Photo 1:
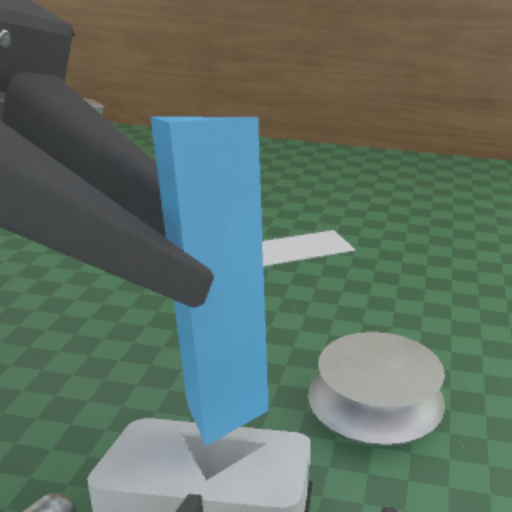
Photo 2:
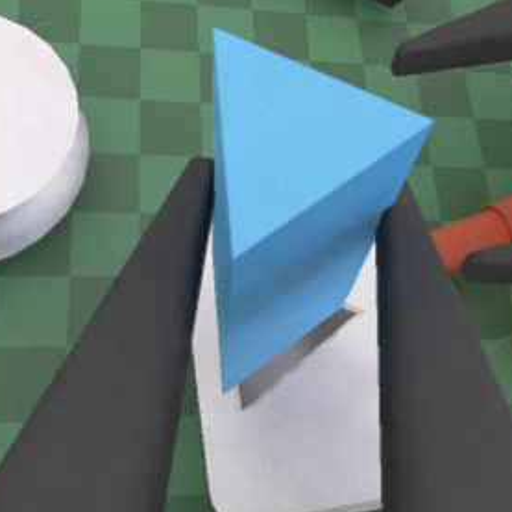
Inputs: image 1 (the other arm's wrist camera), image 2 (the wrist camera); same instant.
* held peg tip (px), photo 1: [220, 419]
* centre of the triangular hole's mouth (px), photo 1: [219, 449]
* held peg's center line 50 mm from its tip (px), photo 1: [208, 284]
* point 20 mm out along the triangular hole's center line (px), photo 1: [217, 401]
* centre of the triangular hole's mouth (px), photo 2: [273, 326]
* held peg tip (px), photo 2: [259, 314]
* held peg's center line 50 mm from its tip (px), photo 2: [273, 241]
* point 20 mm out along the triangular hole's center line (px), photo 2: [274, 299]
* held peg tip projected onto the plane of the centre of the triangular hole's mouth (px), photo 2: [259, 328]
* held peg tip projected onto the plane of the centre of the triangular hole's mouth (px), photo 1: [221, 445]
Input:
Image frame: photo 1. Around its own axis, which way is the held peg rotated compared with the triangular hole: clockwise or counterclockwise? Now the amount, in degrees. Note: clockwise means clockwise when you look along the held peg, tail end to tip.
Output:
clockwise, 3°
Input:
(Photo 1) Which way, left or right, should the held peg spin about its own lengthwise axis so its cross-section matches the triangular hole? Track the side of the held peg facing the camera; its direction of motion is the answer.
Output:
right
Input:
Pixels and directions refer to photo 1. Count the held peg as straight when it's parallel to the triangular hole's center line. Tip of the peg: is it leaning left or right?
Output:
Right.
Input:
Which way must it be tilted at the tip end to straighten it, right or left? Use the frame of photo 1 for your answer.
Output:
left
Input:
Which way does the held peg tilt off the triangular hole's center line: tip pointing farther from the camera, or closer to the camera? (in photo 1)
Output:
farther
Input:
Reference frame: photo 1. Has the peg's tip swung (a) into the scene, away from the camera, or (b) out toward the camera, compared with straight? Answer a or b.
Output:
a
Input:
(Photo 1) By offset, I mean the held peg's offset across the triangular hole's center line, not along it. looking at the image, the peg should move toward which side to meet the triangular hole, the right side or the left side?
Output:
the left side
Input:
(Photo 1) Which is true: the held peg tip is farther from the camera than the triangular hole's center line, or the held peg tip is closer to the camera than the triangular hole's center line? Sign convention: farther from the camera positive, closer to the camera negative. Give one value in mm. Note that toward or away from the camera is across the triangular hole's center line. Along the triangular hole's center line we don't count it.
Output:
3
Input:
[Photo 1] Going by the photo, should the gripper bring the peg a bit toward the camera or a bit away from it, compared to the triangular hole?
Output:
A bit toward the camera, 3 mm.
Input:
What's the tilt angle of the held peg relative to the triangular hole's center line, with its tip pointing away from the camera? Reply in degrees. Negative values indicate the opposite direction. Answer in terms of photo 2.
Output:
2
